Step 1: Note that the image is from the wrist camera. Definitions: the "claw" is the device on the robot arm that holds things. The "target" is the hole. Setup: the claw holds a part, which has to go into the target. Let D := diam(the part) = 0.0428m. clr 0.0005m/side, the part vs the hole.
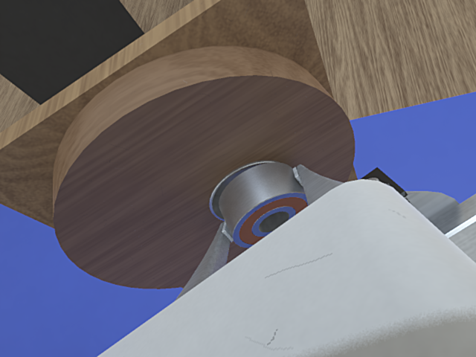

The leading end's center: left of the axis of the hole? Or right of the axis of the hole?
Right
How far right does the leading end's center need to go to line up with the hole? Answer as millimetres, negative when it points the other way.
-3.2
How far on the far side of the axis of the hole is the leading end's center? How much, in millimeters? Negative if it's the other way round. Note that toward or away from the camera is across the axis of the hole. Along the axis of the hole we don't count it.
-2.1
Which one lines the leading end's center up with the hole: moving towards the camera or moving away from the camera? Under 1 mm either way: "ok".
Away
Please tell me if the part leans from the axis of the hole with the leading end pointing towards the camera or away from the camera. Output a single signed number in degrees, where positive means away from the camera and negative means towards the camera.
-2
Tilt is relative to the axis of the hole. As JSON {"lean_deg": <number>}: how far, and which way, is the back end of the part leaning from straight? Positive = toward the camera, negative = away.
{"lean_deg": -2}
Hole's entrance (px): (252, 194)
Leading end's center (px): (258, 192)
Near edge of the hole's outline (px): (240, 170)
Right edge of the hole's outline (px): (289, 176)
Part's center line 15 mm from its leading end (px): (270, 215)
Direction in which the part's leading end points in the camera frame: [-0.38, -0.72, 0.58]
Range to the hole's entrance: 18.3 cm
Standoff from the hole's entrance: 1.9 mm
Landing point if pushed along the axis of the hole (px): (256, 189)
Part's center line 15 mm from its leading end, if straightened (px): (269, 215)
